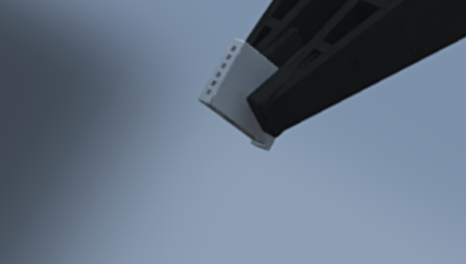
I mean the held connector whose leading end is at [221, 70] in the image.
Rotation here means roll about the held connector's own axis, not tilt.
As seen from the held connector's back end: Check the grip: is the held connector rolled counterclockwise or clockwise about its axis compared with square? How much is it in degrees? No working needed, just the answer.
7° clockwise
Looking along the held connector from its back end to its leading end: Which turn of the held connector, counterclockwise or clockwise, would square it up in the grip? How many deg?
7° counterclockwise
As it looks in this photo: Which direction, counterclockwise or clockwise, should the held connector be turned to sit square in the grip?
clockwise
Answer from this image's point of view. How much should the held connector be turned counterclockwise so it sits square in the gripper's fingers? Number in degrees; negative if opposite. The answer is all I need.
-7
